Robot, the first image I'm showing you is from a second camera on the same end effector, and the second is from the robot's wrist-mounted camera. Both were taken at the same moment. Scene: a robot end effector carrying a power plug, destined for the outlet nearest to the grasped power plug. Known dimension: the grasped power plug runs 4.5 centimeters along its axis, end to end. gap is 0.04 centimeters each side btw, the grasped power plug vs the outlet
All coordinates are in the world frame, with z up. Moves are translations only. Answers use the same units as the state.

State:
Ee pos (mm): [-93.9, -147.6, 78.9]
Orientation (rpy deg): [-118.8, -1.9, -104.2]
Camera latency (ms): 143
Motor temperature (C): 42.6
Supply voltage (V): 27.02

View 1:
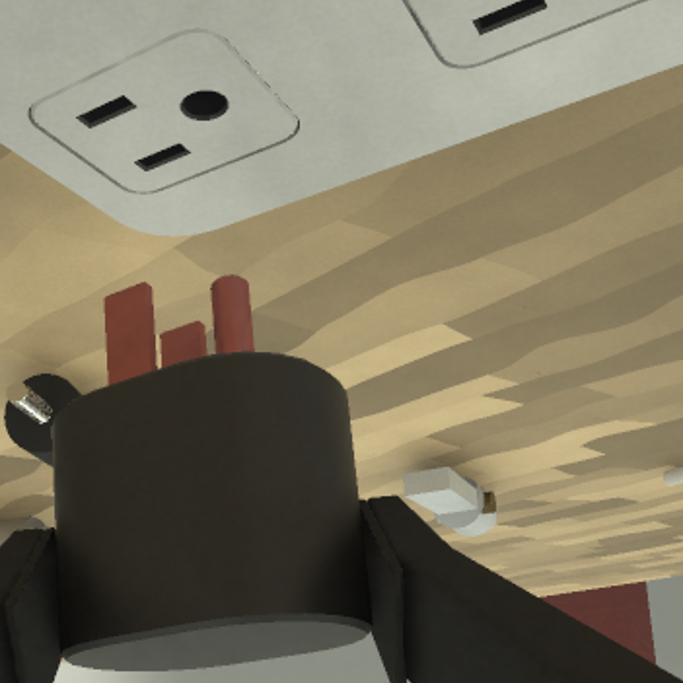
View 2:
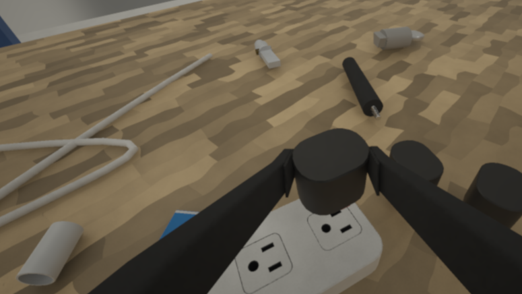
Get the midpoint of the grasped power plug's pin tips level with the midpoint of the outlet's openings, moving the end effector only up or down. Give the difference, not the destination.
[0.0, 0.0, -24.6]
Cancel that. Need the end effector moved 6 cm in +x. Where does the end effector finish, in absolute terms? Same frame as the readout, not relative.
[-33.9, -147.6, 78.9]
